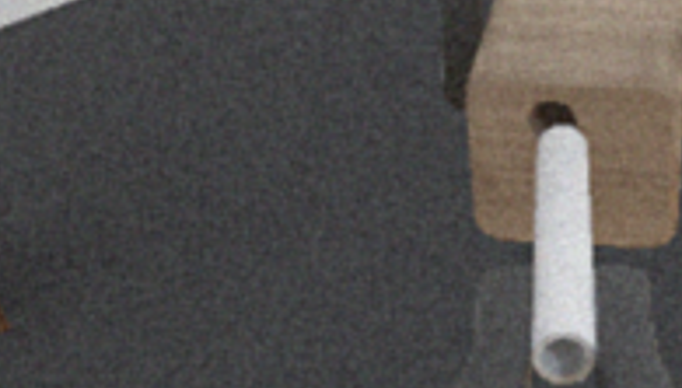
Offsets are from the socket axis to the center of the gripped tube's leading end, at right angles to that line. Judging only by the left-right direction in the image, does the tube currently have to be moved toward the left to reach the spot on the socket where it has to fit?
Yes

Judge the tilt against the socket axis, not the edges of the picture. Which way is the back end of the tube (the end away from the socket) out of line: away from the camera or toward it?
Toward it

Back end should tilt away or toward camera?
away

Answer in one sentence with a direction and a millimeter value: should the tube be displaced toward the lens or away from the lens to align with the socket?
It should be displaced 3.5 mm away from the lens.

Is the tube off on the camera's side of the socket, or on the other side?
the camera's side

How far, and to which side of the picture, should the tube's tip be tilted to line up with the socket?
5° to the right
